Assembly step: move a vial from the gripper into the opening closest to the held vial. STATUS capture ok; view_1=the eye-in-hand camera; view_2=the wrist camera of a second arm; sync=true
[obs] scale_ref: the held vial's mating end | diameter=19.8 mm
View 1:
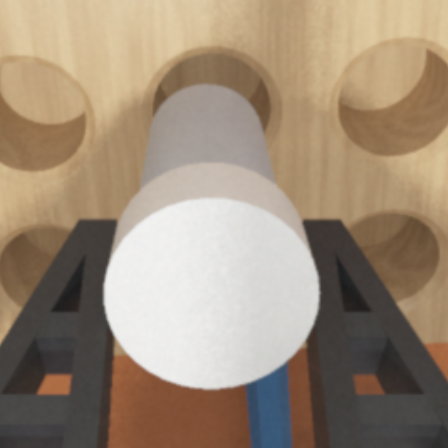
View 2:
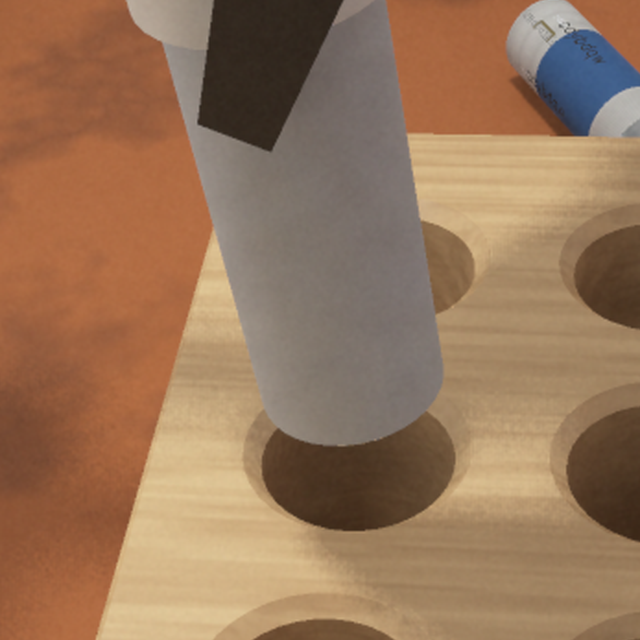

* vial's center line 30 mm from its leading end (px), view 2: x=301, y=148
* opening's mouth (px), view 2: x=357, y=447
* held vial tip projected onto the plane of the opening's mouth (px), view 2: x=358, y=455
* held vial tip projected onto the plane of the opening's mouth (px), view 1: x=205, y=116
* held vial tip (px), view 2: x=353, y=388
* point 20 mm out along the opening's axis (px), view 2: x=346, y=308
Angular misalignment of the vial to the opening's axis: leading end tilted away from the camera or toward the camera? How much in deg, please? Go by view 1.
away, 6°
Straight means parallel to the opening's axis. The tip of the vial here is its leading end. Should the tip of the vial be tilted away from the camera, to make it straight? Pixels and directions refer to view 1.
No
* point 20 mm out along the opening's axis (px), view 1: x=214, y=160
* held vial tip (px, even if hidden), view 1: x=206, y=138
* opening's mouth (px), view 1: x=211, y=114
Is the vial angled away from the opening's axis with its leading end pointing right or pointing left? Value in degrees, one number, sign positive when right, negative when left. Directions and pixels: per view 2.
6
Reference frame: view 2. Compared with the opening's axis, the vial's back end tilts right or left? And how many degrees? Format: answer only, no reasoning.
left, 6°
